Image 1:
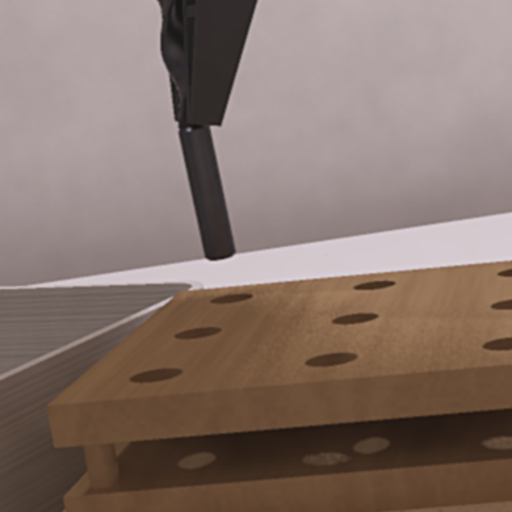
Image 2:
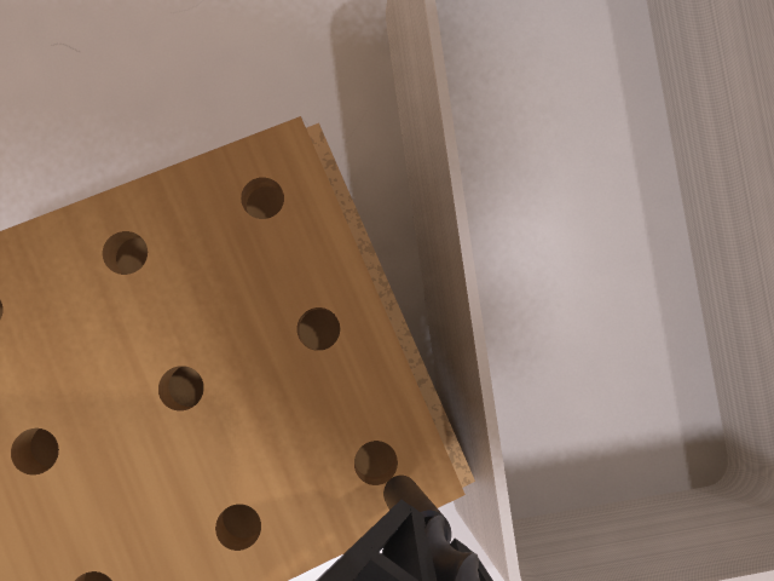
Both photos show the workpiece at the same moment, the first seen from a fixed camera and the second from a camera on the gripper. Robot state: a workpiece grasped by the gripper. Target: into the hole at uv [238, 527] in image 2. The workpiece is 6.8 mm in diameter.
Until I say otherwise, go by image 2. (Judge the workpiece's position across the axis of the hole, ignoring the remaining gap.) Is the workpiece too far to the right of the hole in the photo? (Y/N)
Y
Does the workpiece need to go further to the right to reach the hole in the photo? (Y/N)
N
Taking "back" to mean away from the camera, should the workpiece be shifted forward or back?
back
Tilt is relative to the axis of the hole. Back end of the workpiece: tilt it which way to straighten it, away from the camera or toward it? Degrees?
Away from the camera, 3.0°
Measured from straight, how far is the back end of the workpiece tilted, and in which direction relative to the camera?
3.0°, toward the camera
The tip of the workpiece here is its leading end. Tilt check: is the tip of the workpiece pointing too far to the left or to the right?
left
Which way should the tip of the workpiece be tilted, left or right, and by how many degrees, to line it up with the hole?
Right, 1.9 degrees
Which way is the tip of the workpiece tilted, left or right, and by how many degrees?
Left, 1.9 degrees
